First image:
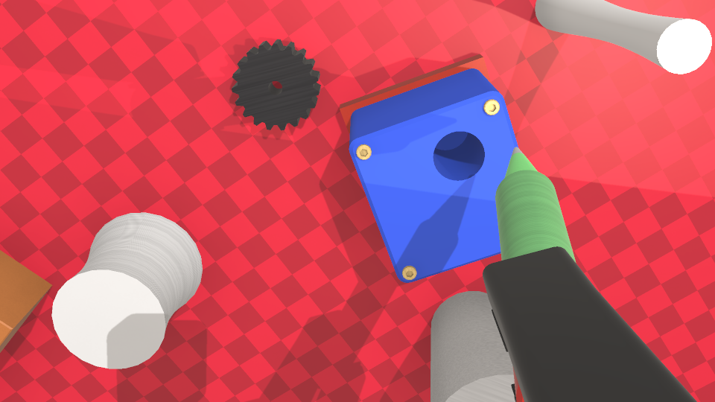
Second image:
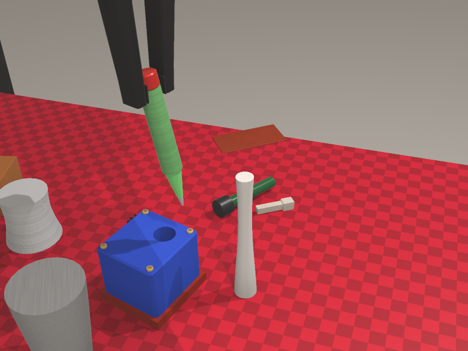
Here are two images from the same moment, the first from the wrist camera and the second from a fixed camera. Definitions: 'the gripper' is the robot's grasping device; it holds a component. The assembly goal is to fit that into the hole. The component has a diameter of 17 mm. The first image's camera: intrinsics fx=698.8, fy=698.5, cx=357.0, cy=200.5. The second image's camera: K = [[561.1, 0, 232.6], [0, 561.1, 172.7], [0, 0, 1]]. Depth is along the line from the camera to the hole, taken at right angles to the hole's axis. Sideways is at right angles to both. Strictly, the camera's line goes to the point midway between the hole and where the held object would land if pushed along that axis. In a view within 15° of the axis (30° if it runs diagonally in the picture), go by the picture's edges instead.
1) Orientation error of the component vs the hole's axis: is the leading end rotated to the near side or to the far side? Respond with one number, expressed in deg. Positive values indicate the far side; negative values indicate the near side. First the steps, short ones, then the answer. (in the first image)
Leading end at x=516, y=149
50 mm back along its center line: x=529, y=219
If it were straight, that would be at x=555, y=201
The difference has a component of 4.1 px to the far side
At about 3.41 px/mm, that's 4.1 / 3.41 = 1.2 mm
Its tail end leans asin(1.2 / 50) = 1° that way, so its leading end points to the near side
Answer: -1
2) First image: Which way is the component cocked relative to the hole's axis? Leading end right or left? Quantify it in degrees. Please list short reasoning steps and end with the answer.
Leading end at x=516, y=149
50 mm back along its center line: x=529, y=219
If it were straight, that would be at x=555, y=201
The difference has a component of 31.6 px left
At about 3.83 px/mm, that's 31.6 / 3.83 = 8.3 mm
Its tail end leans asin(8.3 / 50) = 10° that way, so its leading end points right
Answer: 10 degrees right
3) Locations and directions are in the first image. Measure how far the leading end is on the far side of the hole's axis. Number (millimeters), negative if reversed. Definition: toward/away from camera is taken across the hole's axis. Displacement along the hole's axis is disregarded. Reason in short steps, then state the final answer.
The first image: leading end at x=516, y=149, hole at x=458, y=156
The second image: leading end at x=182, y=205, hole at x=164, y=234
Let g be the gap along the axis, d the offset away from the first image's camera, and s the offset to the right in the first image
s ≈ 18.5 mm
In the first image it looks 6.0 mm out along the axis: 0.32 g + 0.94 d - 0.1 s = 6.0
In the second image it looks 22.0 mm out along the axis: 0.76 g - 0.56 d - 0.33 s = 22.0
Solving: g = 34.5 mm, d = -3.4 mm
Answer: -3.4
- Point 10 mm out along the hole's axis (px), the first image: x=462, y=163
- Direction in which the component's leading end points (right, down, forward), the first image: [0.13, -0.44, 0.89]
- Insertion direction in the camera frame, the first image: [0.00, -0.35, 0.94]
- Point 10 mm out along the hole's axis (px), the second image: x=163, y=225
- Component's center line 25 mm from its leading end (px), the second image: x=175, y=180
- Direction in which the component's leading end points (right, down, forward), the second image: [0.18, 0.83, 0.53]
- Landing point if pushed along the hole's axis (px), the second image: x=185, y=236
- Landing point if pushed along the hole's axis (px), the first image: x=497, y=124
